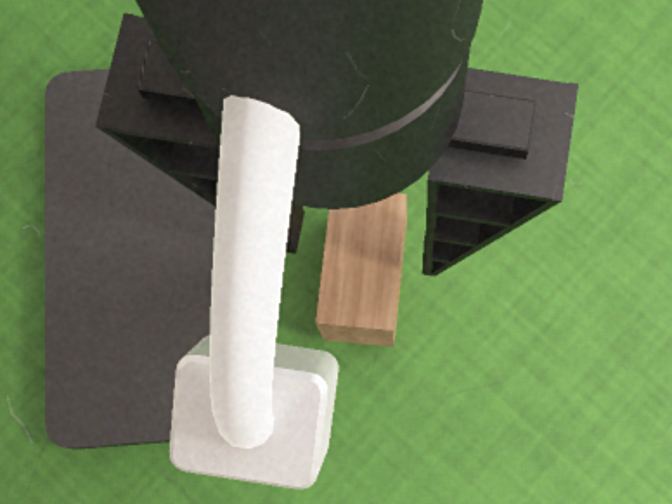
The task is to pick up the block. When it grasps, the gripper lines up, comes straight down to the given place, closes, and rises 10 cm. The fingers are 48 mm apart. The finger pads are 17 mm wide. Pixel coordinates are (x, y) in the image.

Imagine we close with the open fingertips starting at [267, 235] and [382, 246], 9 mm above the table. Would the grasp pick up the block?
No.
